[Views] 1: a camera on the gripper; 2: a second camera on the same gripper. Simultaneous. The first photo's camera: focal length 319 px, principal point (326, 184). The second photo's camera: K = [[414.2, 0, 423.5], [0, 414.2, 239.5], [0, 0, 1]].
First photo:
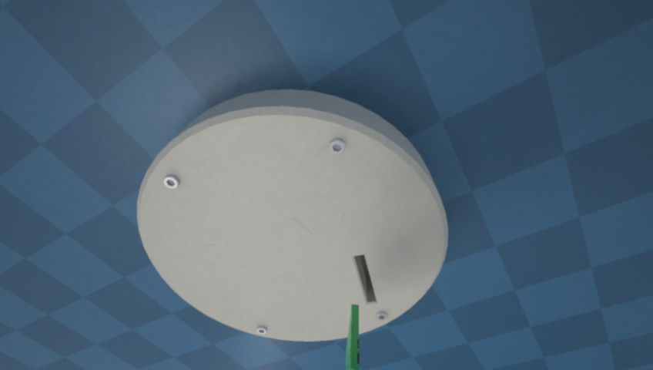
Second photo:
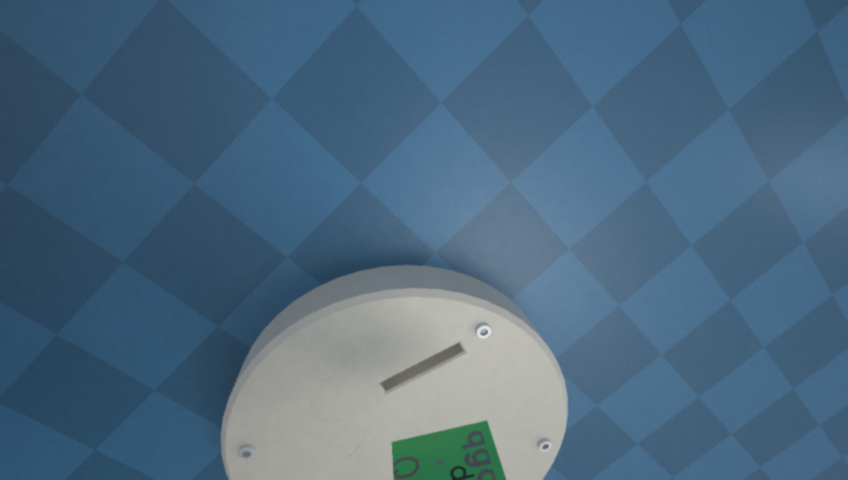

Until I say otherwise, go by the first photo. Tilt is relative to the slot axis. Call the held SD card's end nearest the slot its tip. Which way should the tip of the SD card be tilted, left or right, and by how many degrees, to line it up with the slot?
Left, 1.9 degrees
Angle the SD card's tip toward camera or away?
toward
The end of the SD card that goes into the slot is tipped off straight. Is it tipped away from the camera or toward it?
away
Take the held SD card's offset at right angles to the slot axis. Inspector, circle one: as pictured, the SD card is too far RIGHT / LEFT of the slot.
Left
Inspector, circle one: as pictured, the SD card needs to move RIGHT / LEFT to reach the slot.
Right
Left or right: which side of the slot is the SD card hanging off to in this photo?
left
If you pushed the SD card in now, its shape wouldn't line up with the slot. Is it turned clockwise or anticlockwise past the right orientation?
It's turned clockwise past it.
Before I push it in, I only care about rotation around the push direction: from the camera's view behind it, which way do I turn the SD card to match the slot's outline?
Counterclockwise
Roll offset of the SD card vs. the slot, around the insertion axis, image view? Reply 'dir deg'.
cw 16.4
